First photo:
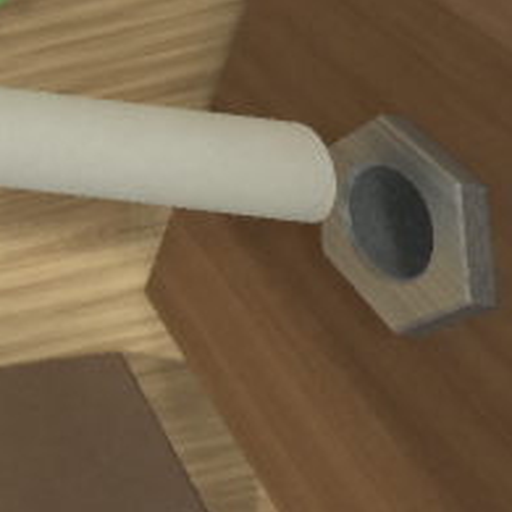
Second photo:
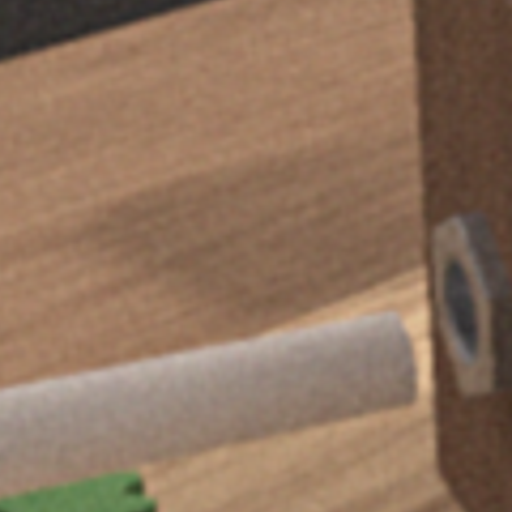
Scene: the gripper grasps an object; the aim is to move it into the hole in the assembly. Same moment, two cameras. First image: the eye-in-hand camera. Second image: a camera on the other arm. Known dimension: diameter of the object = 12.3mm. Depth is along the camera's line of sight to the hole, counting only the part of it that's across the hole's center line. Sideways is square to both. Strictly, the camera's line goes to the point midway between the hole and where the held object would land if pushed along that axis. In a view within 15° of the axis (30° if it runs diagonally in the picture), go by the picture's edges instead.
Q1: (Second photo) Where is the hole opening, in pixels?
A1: [460, 309]
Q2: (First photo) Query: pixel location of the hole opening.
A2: [384, 219]
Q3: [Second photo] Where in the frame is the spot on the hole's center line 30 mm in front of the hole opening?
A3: [214, 352]
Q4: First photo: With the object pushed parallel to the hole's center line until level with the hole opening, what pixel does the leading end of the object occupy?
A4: [353, 180]
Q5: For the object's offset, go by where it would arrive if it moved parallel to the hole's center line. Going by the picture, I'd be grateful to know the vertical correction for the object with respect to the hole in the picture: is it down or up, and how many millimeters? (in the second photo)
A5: Up, 4.8 mm
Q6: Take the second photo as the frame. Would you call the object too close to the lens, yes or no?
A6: No
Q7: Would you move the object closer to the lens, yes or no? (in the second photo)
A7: Yes
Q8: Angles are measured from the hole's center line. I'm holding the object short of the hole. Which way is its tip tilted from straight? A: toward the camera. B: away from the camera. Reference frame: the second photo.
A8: B
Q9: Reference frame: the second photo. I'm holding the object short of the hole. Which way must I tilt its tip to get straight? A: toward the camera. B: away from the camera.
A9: A
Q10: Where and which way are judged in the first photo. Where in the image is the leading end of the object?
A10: [301, 171]
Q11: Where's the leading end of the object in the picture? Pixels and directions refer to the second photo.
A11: [401, 358]
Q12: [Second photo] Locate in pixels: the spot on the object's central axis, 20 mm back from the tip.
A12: [240, 392]
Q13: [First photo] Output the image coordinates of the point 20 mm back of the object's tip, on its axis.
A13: [158, 154]
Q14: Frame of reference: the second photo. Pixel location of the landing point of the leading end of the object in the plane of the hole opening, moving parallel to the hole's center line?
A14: [459, 347]
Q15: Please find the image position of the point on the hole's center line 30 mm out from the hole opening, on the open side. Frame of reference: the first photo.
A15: [163, 182]
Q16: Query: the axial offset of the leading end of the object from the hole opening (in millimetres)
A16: 7.5
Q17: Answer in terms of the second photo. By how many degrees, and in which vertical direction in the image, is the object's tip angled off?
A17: 2° up
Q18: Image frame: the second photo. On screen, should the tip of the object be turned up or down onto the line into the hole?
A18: down
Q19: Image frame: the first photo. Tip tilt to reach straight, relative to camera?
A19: 2° away from the camera.
